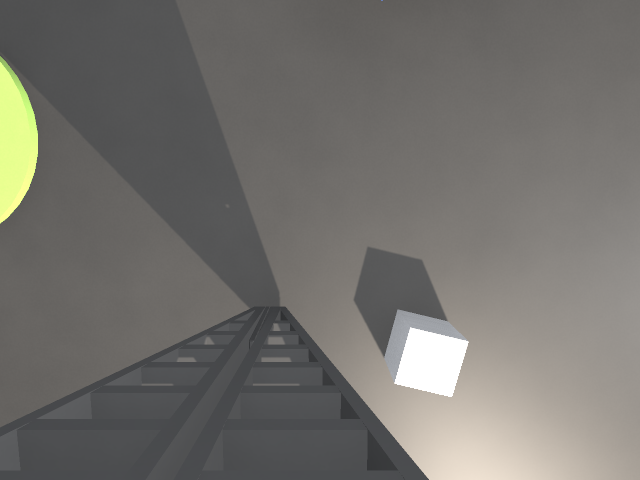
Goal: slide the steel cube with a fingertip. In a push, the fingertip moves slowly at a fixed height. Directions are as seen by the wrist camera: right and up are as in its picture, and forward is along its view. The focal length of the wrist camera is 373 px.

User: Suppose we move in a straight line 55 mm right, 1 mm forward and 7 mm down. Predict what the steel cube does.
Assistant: It slides, and turns clockwise by about 15° (seen from above).

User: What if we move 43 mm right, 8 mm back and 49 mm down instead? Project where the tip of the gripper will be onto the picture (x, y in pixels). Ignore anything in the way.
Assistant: [374, 441]

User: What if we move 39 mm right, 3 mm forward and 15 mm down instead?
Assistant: [361, 347]

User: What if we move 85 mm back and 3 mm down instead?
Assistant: [210, 418]
